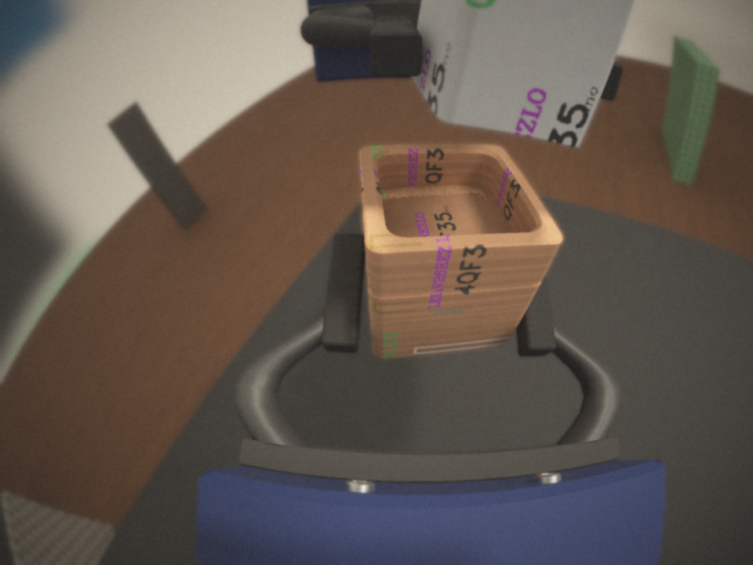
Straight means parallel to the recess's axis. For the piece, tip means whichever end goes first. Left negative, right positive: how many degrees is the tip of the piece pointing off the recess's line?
-6.7°
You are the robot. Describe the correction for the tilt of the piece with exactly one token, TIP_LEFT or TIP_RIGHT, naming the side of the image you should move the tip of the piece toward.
TIP_RIGHT
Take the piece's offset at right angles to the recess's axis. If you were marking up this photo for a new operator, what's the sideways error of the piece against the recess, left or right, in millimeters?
Right, 5.0 mm
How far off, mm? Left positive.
-5.0 mm
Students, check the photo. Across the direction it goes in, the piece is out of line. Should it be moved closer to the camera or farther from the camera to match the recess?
Closer
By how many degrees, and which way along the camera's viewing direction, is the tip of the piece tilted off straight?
2.3° toward the camera
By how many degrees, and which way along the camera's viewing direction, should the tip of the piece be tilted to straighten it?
2.3° away from the camera
